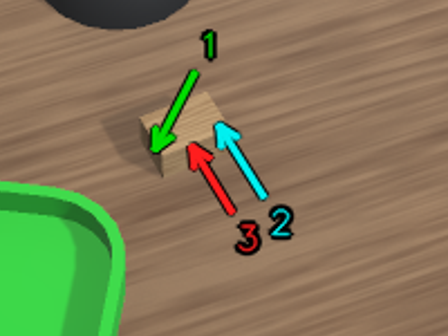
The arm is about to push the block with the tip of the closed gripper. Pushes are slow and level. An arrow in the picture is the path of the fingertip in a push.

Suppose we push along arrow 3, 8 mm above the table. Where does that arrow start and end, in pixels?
From (231, 211) to (192, 147)

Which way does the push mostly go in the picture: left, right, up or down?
up

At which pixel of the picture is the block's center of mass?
(185, 134)

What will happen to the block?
It slides along with almost no turn.
